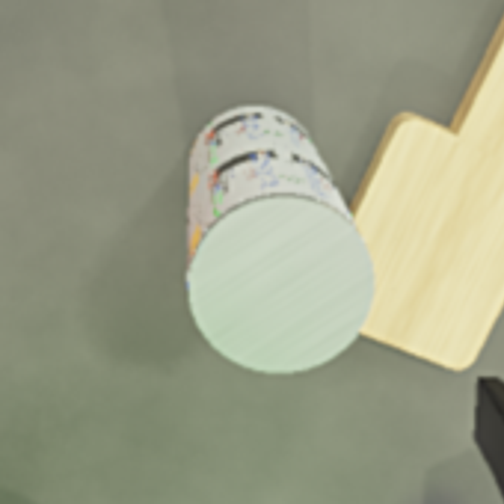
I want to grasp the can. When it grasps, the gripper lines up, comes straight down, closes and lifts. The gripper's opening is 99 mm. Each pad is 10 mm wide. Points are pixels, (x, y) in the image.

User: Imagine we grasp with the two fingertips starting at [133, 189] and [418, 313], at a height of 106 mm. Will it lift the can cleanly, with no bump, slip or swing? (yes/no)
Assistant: yes
